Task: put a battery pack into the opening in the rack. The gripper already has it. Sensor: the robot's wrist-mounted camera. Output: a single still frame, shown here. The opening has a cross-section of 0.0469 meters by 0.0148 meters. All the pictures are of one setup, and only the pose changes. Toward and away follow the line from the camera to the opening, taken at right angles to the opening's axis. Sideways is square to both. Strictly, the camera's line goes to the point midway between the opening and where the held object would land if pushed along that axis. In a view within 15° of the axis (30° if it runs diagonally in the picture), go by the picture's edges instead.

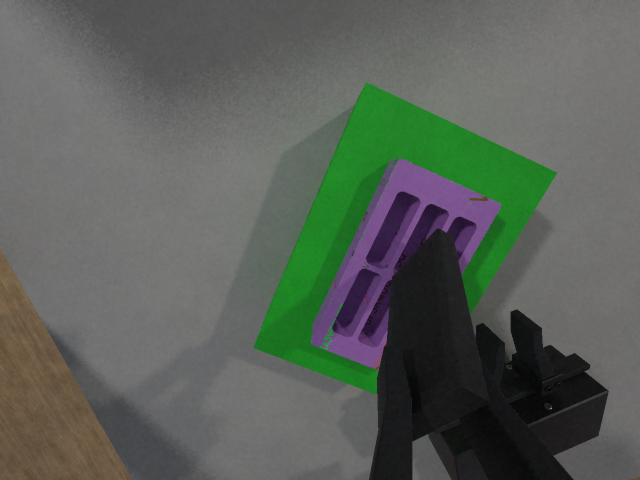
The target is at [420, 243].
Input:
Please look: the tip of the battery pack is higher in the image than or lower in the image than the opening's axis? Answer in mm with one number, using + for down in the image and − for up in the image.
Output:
6.3
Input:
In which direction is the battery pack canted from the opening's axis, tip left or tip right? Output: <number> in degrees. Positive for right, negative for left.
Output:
13
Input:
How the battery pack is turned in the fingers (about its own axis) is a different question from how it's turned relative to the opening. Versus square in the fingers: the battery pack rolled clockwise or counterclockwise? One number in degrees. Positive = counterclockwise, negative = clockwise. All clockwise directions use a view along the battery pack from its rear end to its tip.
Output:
-25
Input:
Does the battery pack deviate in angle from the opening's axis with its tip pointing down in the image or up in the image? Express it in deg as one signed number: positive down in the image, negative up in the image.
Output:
-18
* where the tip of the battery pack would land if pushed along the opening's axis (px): [415, 253]
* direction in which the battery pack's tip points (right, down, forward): [0.24, -0.53, 0.81]

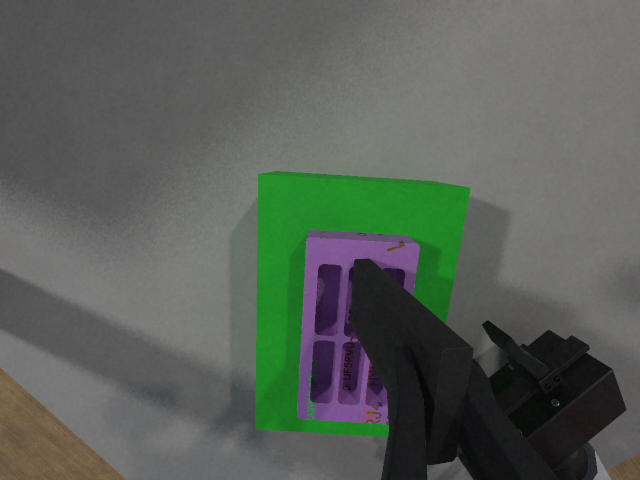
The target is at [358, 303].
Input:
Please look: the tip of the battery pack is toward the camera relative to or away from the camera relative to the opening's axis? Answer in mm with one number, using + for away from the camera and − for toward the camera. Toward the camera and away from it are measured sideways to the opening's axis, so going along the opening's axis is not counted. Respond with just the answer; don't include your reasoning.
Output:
-7.0
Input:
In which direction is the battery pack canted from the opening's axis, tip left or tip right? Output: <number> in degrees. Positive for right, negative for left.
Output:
-11
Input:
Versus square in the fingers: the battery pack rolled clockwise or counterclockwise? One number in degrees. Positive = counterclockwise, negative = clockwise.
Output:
0
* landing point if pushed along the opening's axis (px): [360, 291]
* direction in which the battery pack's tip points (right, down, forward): [-0.18, -0.23, 0.95]

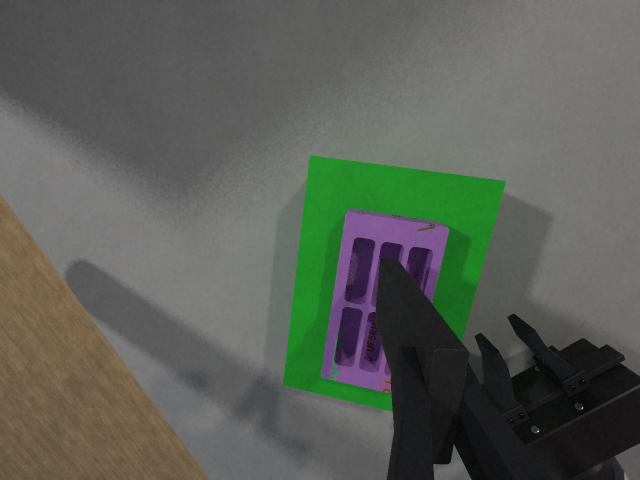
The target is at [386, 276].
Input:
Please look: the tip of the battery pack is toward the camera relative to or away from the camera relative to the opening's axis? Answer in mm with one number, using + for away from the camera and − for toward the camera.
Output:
1.2
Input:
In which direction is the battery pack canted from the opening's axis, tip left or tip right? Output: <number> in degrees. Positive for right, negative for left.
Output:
-9
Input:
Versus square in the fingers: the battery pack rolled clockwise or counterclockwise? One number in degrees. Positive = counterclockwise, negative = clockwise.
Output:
0
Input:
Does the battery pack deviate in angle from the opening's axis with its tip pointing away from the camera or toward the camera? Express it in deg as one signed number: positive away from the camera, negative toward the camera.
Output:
-2
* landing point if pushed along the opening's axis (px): [384, 278]
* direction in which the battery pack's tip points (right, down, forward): [0.01, -0.24, 0.97]

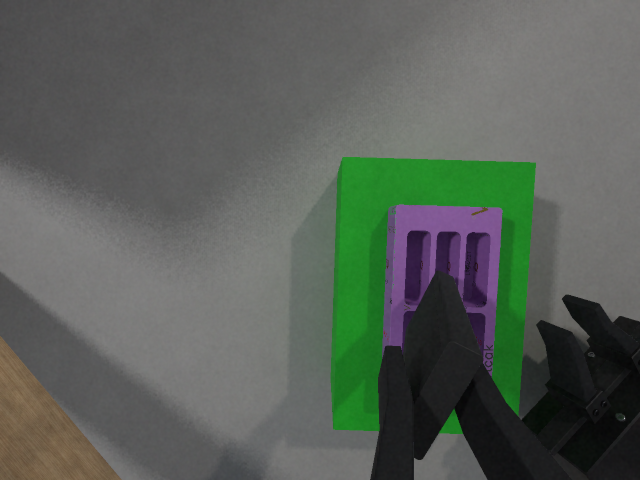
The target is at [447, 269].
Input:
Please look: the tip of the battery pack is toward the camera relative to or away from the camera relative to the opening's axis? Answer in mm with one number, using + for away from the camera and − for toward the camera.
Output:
-3.7
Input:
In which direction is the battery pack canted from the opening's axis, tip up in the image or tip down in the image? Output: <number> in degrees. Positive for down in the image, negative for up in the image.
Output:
-13
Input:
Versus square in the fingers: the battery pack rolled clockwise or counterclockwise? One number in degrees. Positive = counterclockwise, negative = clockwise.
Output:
-20
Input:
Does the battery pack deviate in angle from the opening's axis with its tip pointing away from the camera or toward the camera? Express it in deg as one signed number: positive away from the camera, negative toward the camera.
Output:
14
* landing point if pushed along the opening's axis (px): [422, 299]
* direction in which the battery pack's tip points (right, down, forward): [0.32, -0.14, 0.94]

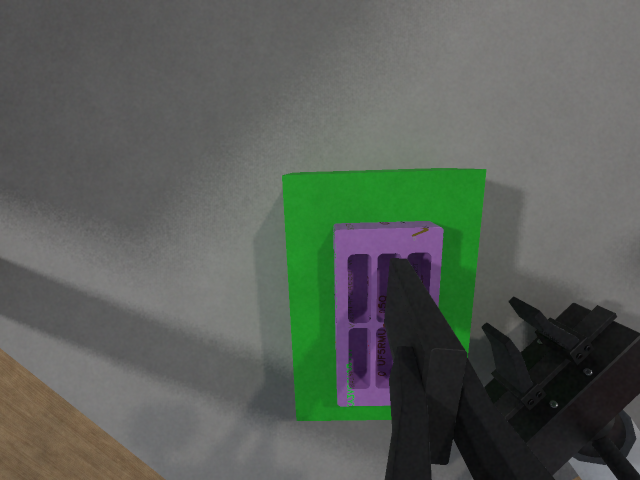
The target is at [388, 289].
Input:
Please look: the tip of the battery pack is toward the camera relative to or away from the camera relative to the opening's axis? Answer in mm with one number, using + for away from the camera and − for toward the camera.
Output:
-1.3
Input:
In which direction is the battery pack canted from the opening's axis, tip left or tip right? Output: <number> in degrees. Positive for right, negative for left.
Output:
4
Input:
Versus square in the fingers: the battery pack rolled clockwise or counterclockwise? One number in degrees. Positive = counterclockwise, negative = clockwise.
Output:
0
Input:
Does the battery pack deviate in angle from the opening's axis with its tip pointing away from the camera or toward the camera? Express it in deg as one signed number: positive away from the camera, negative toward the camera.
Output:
2
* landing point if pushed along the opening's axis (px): [391, 285]
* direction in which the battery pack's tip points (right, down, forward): [0.09, -0.24, 0.97]

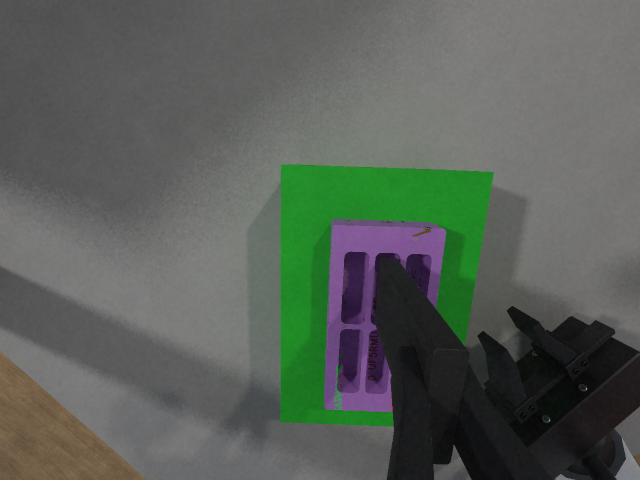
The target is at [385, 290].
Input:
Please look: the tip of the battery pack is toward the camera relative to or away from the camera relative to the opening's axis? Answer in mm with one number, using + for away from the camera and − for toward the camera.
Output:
0.0
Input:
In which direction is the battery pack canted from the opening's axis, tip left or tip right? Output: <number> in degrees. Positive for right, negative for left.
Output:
0
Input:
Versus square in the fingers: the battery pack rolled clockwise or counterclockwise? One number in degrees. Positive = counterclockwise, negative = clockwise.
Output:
0
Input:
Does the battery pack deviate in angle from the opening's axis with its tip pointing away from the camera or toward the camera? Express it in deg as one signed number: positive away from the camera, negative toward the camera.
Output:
0
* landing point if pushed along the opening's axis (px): [385, 290]
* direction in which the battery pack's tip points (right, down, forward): [0.01, -0.24, 0.97]

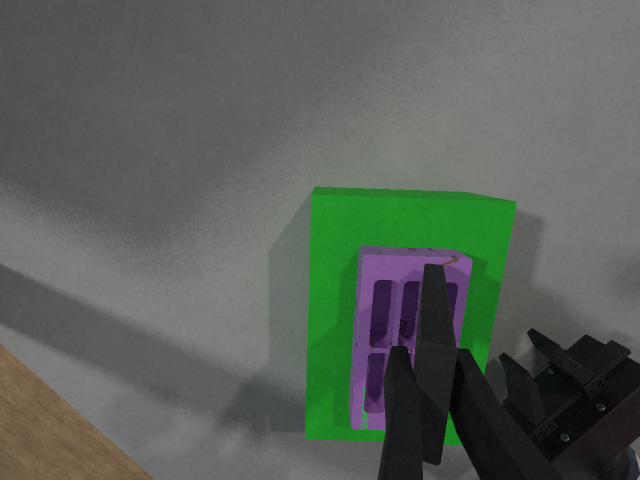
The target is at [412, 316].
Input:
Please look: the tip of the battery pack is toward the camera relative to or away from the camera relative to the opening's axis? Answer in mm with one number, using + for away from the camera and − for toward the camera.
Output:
-9.4
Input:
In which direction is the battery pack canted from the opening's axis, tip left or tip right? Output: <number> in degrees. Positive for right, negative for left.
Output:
14
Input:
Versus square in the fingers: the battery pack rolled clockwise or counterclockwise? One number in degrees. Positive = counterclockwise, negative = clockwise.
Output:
0
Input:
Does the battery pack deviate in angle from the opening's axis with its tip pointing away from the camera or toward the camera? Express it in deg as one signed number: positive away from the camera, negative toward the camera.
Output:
13
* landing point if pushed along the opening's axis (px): [424, 292]
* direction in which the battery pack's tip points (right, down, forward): [0.33, -0.19, 0.92]

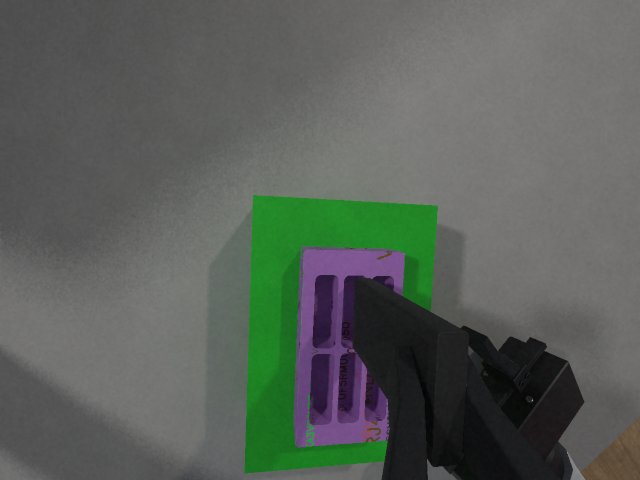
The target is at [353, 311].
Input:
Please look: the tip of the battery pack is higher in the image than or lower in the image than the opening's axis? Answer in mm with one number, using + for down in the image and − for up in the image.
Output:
-2.7
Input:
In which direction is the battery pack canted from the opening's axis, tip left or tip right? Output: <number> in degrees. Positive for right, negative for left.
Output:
-1
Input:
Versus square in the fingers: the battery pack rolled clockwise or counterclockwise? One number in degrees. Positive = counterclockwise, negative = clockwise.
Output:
0
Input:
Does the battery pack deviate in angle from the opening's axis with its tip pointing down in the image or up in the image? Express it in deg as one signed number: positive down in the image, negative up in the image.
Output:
1
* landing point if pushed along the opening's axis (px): [356, 307]
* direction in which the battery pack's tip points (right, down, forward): [-0.17, -0.06, 0.98]
